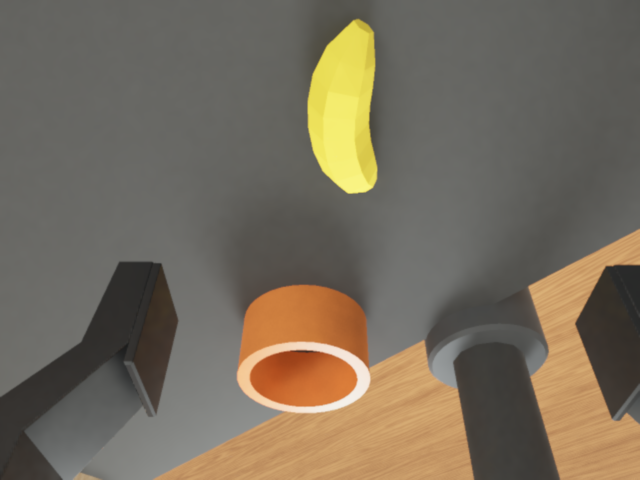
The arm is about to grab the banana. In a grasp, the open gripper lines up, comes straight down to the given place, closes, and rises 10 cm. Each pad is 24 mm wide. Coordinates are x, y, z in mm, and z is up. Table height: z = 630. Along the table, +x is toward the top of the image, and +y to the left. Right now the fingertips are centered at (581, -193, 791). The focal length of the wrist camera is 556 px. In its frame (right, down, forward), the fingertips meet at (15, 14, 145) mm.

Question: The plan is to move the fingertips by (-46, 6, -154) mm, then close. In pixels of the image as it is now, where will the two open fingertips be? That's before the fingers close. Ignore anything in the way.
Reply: (234, 118) and (446, 119)

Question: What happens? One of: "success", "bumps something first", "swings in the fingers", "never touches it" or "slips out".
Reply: success

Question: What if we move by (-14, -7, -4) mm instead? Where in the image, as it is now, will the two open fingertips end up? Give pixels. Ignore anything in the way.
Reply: (208, 313) and (591, 315)

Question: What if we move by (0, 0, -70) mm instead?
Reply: (210, 138) and (522, 140)

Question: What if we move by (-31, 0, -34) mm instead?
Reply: (207, 273) and (525, 275)

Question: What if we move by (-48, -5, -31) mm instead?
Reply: (227, 313) and (529, 315)

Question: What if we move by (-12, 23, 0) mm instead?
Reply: (96, 320) and (489, 323)

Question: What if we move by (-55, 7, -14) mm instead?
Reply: (189, 361) and (501, 363)

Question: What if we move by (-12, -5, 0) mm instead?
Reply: (195, 319) and (591, 322)
